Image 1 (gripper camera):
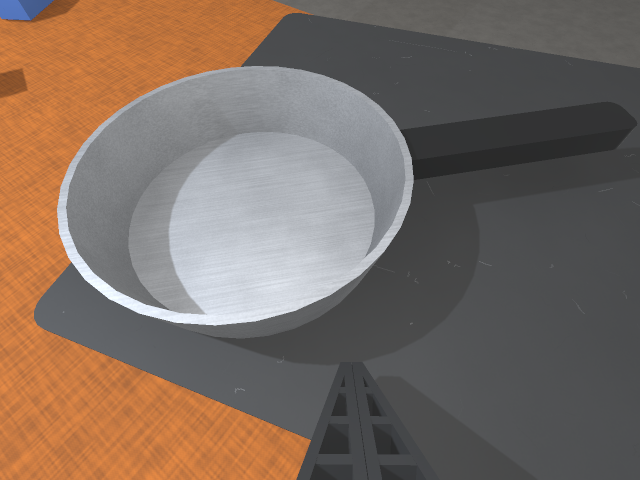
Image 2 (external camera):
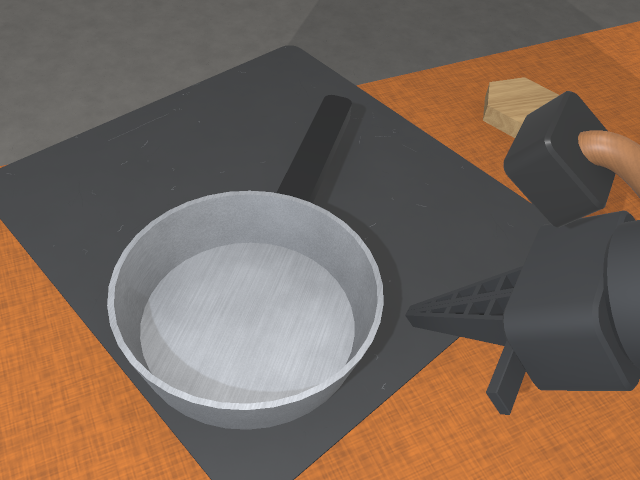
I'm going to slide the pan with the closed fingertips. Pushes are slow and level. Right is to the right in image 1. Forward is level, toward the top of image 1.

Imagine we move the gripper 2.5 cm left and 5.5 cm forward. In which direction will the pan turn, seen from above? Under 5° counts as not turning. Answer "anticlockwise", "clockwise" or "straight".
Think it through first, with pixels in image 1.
The push goes from [351, 373] to [292, 251].
In image 1, it goes mostly up.
The center of mass is at [267, 197].
The push's line passes through the center of mass.
Pushing up, through the center of mass, slides it with almost no turn.
Answer: straight

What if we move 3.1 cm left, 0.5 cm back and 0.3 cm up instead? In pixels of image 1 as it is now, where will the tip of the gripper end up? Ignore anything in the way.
[268, 386]
